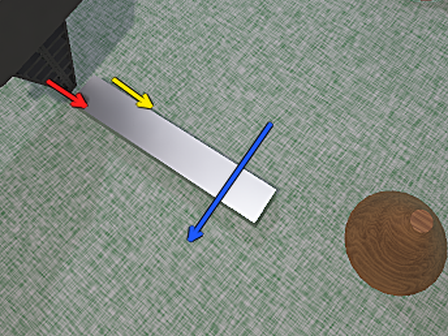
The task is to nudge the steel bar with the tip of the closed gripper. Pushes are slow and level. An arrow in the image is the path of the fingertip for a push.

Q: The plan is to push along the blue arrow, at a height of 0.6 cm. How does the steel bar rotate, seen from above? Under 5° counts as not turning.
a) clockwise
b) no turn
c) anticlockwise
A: a
